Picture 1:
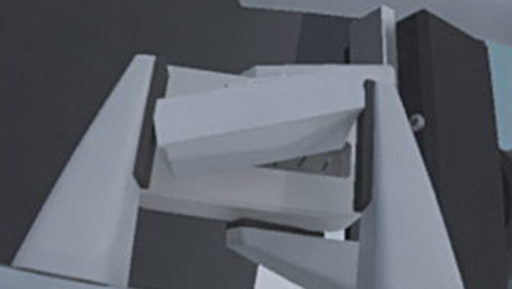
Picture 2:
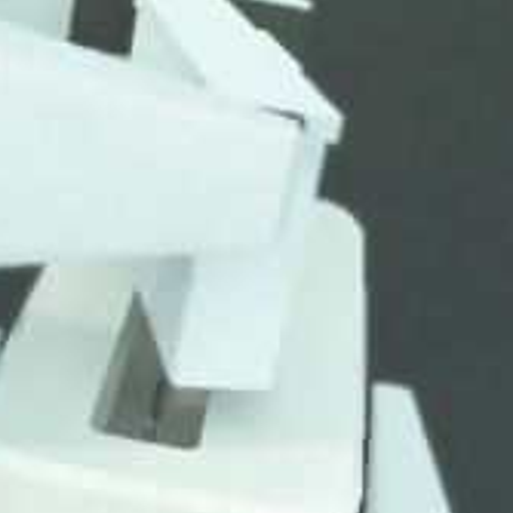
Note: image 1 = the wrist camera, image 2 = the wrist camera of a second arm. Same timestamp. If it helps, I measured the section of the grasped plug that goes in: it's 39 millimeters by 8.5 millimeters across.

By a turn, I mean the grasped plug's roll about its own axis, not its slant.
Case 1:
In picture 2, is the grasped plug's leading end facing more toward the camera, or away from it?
Away
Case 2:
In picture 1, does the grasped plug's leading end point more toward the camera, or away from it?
Away
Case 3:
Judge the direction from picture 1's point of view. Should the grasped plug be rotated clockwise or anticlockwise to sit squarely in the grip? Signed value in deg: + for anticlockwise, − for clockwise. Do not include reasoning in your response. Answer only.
-18
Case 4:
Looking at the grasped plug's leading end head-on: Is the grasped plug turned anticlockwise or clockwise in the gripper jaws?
Clockwise
